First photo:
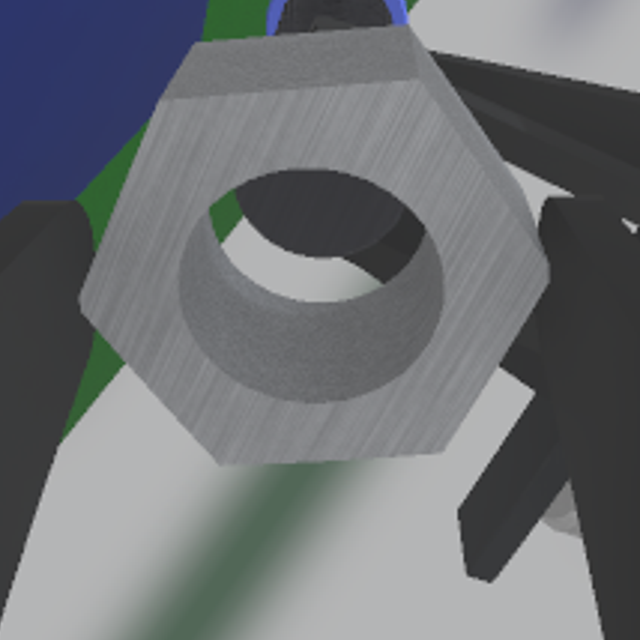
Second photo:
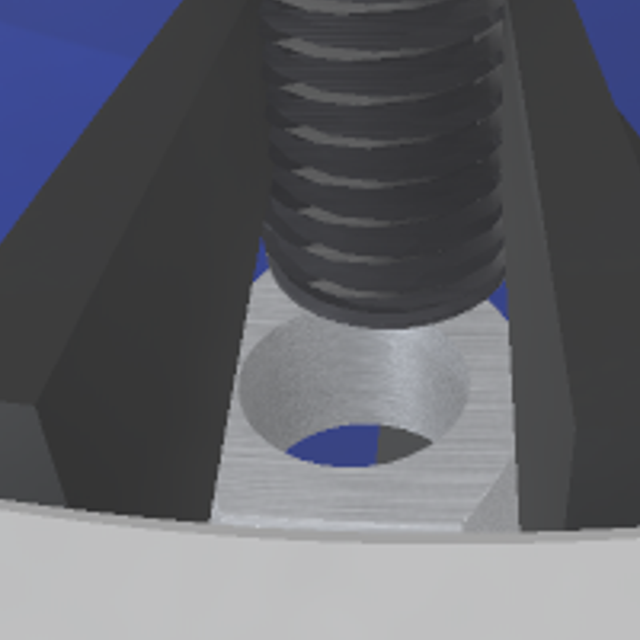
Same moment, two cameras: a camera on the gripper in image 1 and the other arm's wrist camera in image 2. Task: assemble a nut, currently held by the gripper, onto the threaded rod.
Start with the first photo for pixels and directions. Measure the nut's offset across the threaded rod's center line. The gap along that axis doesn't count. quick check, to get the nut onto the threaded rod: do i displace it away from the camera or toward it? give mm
away from the camera, 4.7 mm
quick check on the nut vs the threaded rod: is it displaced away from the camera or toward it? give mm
toward the camera, 4.7 mm
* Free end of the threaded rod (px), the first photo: (321, 179)
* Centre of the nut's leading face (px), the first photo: (319, 204)
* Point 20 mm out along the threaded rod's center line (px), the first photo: (314, 246)
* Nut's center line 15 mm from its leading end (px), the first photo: (313, 266)
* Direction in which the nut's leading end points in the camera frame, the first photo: [0.02, -0.31, 0.95]
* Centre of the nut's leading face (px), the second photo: (353, 380)
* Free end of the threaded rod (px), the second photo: (390, 251)
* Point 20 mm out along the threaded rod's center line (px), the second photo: (396, 396)
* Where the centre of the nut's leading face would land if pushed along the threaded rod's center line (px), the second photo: (343, 240)
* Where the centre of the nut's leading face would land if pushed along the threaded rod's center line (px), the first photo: (325, 144)
